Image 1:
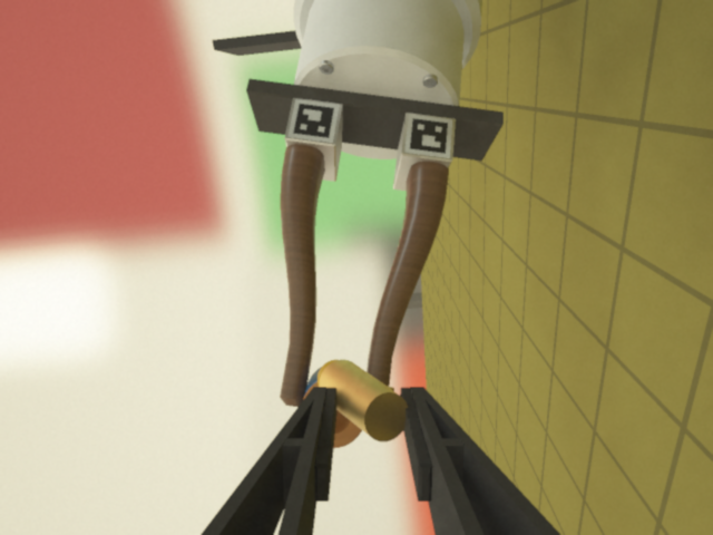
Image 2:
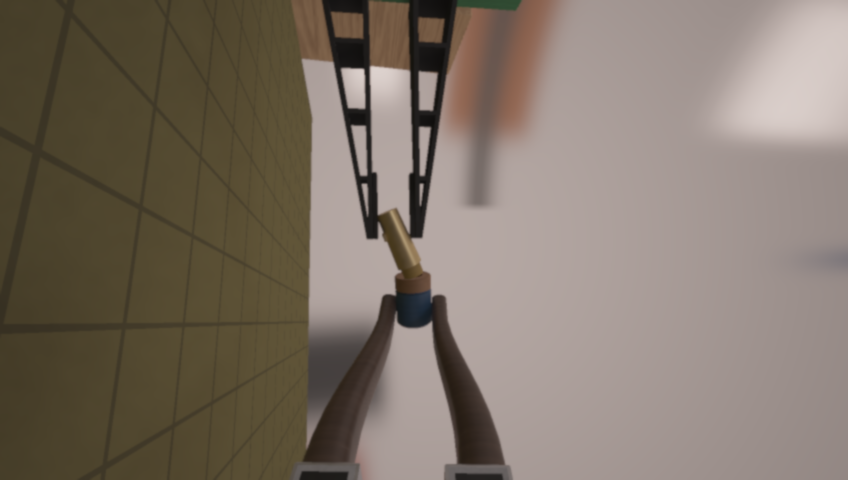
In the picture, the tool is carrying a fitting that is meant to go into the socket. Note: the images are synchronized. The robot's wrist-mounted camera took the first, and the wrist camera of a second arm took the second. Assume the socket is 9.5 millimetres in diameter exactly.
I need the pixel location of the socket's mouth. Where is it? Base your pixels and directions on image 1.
[333, 416]
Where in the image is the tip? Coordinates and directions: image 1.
[333, 376]
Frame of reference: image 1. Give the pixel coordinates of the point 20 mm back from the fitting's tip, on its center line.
[364, 400]
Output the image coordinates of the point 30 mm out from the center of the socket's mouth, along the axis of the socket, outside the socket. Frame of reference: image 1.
[330, 470]
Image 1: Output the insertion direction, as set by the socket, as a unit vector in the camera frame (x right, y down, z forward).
[-0.03, -0.01, 1.00]
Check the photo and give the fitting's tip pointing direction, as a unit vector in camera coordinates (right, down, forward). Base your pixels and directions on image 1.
[-0.38, -0.02, 0.92]
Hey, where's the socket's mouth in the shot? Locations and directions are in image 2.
[412, 274]
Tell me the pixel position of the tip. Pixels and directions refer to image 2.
[414, 275]
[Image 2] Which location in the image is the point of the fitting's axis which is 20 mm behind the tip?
[396, 234]
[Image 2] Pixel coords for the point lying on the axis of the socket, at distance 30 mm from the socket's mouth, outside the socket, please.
[409, 212]
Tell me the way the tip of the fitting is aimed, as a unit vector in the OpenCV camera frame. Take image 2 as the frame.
[0.38, 0.91, 0.19]
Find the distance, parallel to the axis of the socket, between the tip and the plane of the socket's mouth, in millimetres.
3.1 mm
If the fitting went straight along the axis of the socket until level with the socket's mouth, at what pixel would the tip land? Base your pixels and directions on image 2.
[414, 281]
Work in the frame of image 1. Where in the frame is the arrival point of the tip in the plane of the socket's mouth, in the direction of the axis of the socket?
[334, 373]
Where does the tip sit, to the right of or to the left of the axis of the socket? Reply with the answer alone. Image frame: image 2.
Right
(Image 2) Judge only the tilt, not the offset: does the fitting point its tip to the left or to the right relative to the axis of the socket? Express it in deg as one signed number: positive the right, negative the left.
+20
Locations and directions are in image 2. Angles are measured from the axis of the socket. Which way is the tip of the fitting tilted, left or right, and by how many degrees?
Right, 20 degrees
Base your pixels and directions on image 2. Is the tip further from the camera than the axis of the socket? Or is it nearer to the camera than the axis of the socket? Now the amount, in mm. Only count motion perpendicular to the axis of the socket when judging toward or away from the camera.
11.2 mm nearer
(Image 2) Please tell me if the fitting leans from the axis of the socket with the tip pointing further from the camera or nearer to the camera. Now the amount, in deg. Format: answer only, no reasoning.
1° further
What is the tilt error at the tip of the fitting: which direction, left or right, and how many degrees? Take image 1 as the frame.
Left, 20°
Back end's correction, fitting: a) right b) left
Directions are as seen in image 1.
b
